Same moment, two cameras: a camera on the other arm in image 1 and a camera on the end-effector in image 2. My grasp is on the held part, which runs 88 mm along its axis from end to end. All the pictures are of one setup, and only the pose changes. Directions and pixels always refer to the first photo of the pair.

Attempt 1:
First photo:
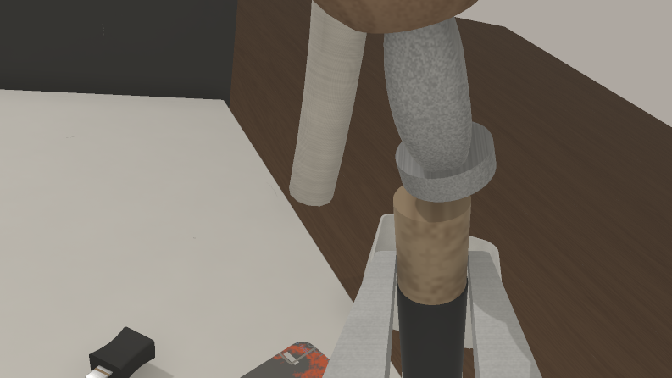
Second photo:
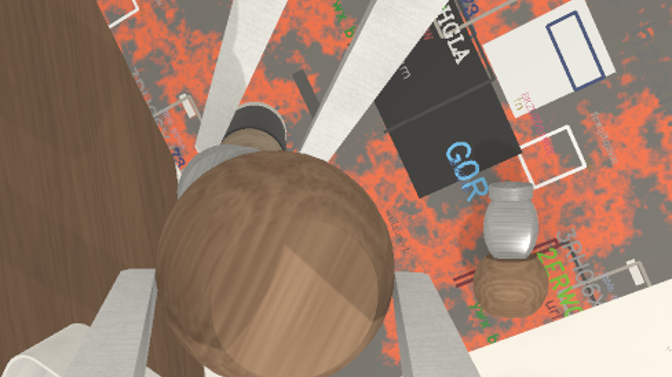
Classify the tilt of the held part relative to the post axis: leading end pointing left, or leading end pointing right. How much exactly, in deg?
Right, 11 degrees

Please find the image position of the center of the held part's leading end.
(448, 171)

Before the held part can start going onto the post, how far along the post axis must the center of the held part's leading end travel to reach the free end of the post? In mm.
8.7 mm

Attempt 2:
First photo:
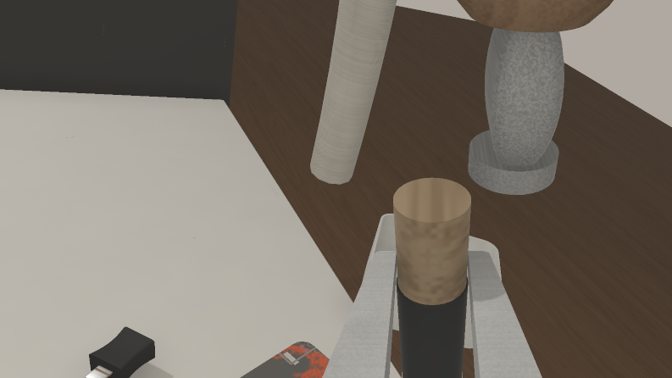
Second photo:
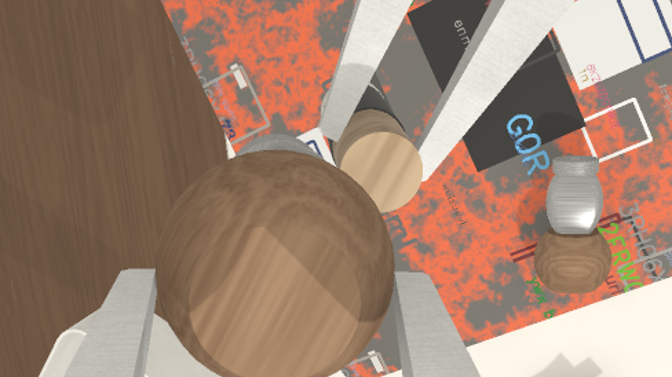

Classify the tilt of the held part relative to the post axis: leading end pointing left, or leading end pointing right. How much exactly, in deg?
0 degrees

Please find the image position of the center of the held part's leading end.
(511, 171)

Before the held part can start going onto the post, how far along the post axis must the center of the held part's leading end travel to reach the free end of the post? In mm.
0.2 mm
